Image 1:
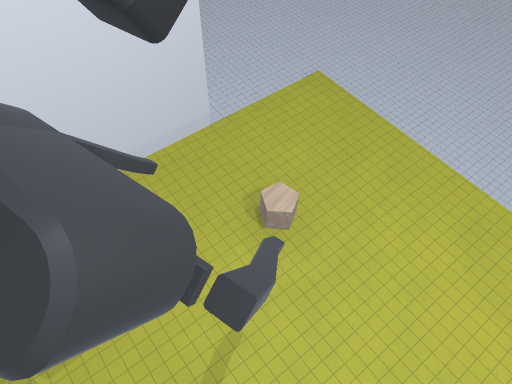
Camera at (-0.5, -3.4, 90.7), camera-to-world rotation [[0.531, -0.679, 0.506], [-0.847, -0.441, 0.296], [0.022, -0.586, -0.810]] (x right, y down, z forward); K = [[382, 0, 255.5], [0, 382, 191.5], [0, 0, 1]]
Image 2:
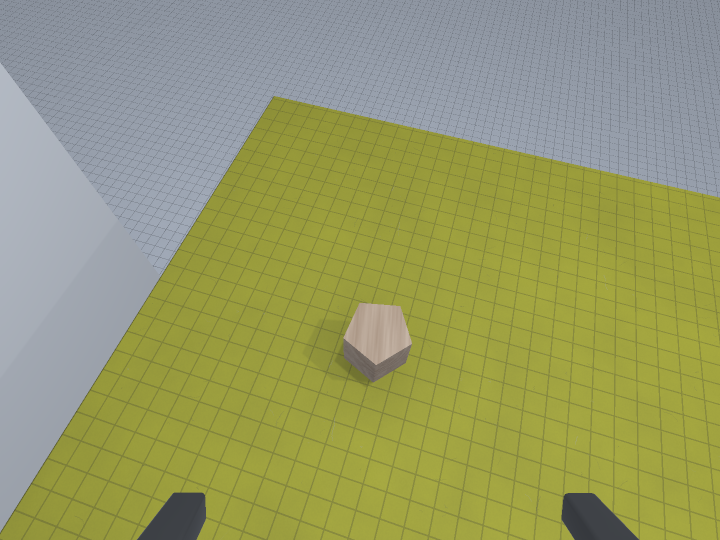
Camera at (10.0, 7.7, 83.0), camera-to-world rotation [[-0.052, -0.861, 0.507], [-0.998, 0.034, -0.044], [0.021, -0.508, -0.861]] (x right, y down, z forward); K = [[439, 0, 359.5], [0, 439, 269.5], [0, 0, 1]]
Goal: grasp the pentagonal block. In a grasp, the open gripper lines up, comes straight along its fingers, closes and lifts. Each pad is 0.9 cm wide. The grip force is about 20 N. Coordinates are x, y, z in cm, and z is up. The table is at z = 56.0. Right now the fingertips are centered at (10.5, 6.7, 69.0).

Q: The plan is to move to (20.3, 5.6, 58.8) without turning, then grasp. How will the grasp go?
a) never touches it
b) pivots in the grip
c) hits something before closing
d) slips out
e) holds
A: e
